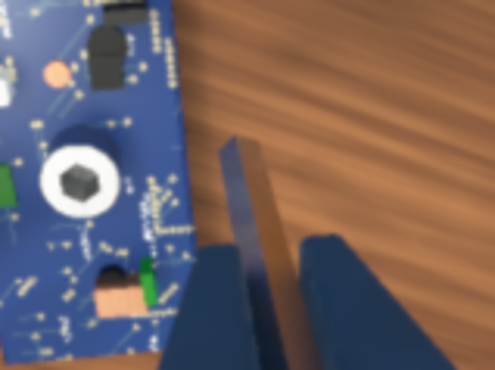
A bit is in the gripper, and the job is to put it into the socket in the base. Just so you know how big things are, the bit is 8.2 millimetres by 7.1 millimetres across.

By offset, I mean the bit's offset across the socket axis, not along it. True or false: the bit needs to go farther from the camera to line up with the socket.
True

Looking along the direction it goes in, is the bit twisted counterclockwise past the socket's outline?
Yes.

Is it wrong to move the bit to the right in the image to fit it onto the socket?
Yes
